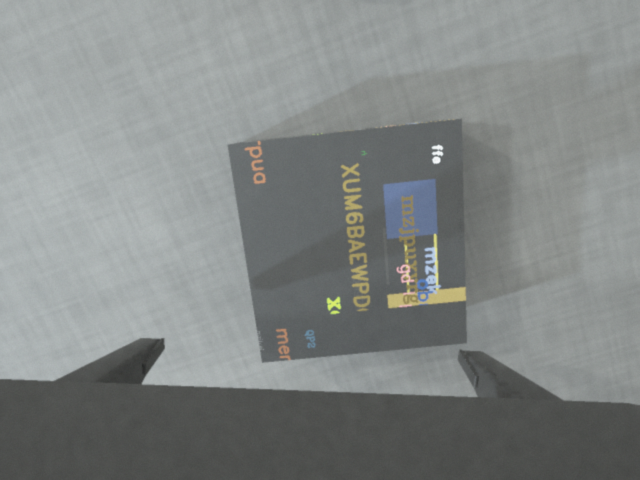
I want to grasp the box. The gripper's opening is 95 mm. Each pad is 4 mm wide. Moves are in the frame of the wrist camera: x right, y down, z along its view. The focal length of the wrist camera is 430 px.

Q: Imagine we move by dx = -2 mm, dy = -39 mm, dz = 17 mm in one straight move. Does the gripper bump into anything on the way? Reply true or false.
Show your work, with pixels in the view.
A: Path of the gripper's tip: [311, 349] to [307, 229]
Height above the table: 44 mm to 18 mm
After 29 mm, a finger hits the box at [444, 264].
Answer: true
